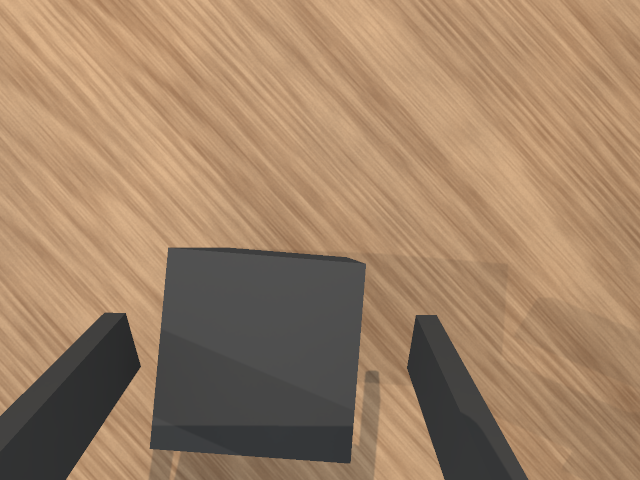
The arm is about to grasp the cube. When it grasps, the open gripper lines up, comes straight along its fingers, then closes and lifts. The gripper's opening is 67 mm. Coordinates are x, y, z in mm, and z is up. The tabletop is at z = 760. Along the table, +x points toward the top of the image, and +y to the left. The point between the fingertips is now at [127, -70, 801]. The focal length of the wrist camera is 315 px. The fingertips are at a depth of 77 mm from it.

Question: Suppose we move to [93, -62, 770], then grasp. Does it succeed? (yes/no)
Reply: no

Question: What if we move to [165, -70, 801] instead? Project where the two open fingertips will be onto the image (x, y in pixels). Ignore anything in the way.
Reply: [138, 183] and [408, 186]

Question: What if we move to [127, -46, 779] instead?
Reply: [98, 317] and [313, 319]

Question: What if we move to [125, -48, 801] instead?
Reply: [43, 348] and [319, 349]

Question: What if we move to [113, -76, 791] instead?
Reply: [179, 380] and [422, 381]

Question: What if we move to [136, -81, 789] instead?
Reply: [199, 292] and [433, 294]

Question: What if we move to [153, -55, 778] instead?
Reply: [132, 236] and [342, 238]
